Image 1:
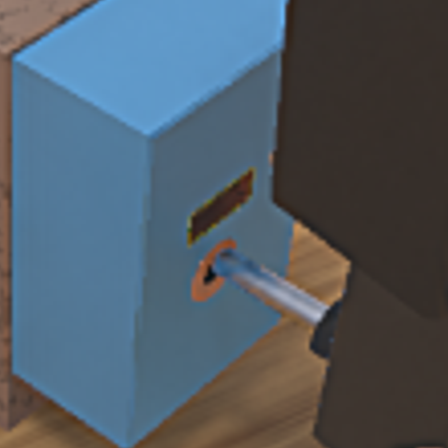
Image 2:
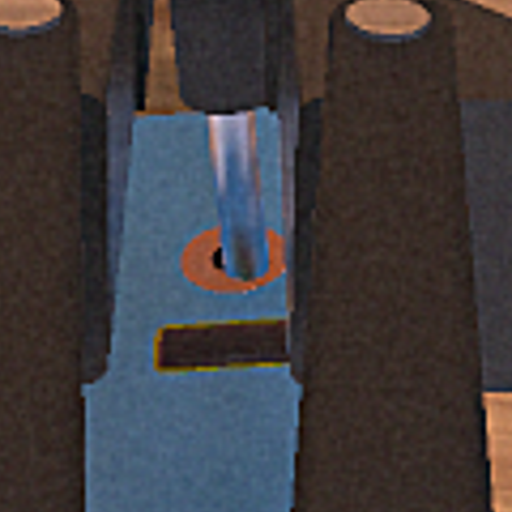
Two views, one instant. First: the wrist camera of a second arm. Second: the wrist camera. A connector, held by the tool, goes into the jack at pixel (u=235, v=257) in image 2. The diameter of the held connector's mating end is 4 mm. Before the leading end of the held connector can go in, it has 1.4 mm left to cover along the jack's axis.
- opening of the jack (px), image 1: [213, 270]
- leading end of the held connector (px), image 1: [219, 258]
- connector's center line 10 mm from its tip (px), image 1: [279, 294]
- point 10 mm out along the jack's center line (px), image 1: [272, 306]
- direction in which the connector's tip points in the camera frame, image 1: [-0.74, -0.50, 0.46]
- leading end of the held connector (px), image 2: [247, 271]
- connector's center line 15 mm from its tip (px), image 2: [231, 119]
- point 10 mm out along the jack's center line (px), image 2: [224, 159]
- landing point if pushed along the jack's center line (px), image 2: [248, 285]
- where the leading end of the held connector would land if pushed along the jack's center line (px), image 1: [210, 253]

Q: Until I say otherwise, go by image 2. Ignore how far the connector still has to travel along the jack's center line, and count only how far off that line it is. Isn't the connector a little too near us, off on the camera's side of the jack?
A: Yes

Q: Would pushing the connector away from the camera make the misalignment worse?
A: No

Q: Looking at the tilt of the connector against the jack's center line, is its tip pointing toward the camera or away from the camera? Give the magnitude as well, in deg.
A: 0.0 deg

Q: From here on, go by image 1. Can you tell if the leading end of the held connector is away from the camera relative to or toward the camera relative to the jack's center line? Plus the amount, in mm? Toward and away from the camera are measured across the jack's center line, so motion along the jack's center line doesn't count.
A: 3.7 mm toward

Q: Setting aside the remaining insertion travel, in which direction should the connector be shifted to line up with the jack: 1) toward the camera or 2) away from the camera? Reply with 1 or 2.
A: 2
